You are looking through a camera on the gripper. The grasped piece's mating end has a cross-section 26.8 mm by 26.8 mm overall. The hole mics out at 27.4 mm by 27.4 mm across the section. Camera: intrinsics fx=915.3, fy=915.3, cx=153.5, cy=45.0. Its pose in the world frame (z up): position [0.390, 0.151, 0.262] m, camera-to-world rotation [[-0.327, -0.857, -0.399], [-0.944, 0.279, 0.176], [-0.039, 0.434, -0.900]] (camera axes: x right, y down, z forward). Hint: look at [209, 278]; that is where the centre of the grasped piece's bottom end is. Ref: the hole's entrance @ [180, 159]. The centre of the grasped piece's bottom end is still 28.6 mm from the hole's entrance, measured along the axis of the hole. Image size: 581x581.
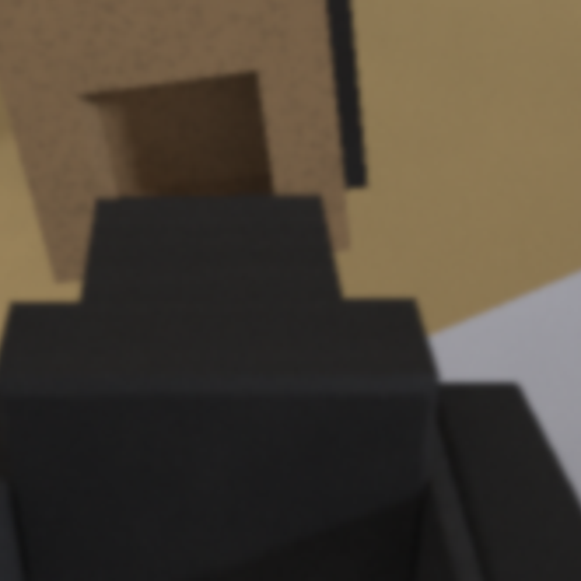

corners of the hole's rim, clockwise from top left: [76, 94], [257, 70], [278, 220], [111, 240]
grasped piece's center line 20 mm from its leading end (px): [212, 402]
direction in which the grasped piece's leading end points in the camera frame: [0.04, -0.43, 0.90]
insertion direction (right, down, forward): [0.04, -0.43, 0.90]
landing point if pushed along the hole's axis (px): [207, 155]
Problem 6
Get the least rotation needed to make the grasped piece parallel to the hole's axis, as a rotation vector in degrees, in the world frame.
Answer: [0, 0, 0]
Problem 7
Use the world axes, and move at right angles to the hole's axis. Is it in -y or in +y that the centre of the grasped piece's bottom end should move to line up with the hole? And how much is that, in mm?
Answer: 4.1 mm +y
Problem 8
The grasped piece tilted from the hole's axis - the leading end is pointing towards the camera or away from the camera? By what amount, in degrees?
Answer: 0°
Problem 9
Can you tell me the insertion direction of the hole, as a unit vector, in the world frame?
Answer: [0.00, 0.00, -1.00]
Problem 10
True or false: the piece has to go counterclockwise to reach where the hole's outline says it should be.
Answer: True.
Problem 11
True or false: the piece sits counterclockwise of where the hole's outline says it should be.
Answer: False.
